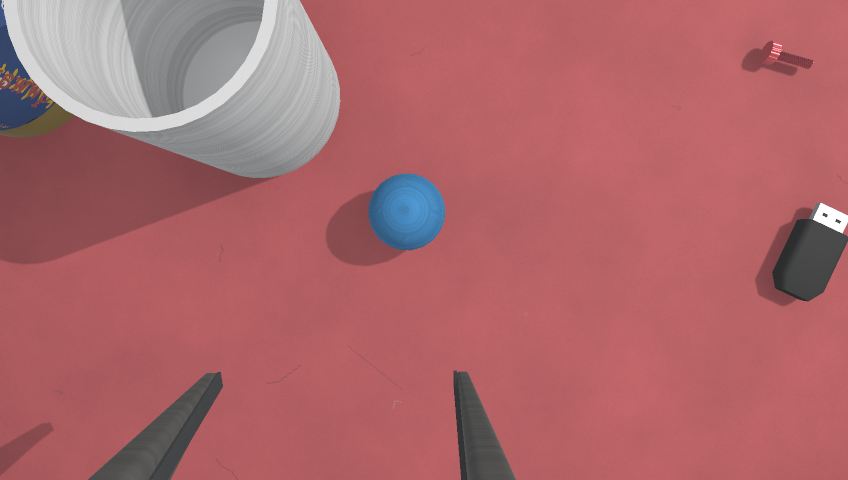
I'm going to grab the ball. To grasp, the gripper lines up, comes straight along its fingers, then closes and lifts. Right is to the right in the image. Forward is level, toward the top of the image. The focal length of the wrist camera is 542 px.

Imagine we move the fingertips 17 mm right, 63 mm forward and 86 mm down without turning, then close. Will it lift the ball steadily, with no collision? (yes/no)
no
